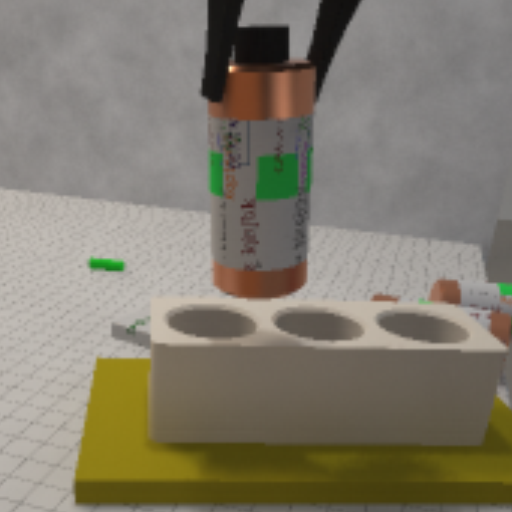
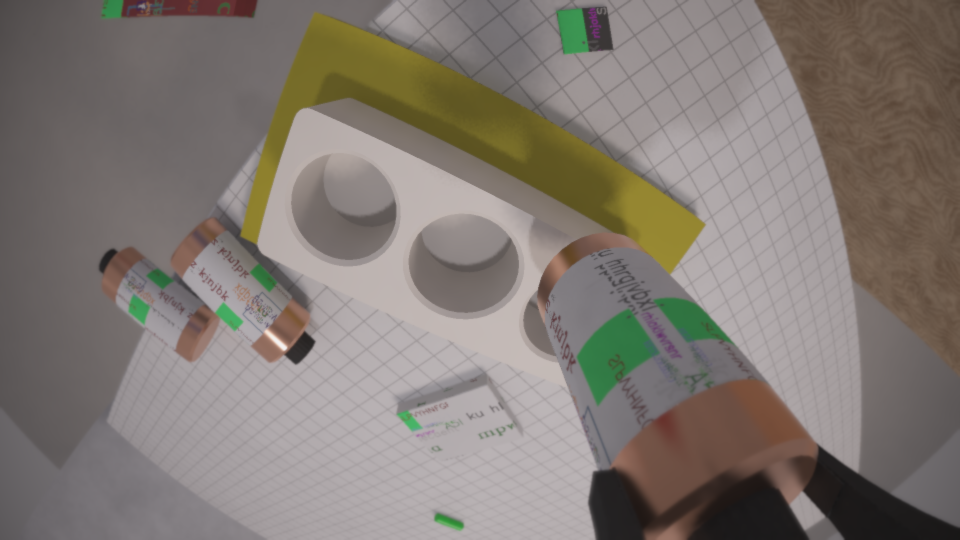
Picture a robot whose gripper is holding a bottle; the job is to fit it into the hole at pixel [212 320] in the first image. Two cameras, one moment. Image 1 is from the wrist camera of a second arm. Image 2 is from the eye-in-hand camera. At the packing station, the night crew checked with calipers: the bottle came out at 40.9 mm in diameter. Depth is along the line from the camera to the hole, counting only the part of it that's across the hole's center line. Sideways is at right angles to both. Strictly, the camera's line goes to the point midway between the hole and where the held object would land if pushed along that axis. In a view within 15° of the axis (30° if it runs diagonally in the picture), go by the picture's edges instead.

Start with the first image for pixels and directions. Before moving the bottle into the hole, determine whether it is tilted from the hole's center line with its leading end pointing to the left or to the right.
Right
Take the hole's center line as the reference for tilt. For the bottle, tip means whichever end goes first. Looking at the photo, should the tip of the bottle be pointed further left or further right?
It should be pointed further left.
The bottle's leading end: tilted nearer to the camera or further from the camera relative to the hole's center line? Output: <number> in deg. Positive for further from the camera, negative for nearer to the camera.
3
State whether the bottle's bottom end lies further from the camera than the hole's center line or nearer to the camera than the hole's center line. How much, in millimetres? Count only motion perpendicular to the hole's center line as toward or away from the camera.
25 mm nearer
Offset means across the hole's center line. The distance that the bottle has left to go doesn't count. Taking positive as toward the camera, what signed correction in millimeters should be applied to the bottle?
-25 mm
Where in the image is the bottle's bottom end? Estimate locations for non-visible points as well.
(259, 283)
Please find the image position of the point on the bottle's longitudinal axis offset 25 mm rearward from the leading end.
(259, 227)
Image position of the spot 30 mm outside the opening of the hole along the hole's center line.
(216, 260)
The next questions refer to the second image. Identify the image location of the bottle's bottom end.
(595, 287)
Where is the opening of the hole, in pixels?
(574, 320)
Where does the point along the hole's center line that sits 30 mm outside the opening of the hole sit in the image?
(588, 365)
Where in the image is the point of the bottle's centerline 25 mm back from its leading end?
(623, 330)
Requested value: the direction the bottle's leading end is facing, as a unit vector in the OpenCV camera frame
[-0.10, -0.46, 0.88]
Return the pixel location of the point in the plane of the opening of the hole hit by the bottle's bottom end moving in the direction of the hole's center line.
(578, 252)
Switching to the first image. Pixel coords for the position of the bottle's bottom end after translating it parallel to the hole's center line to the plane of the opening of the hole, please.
(253, 342)
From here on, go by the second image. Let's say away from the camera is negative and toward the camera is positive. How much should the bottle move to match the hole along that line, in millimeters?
-30 mm
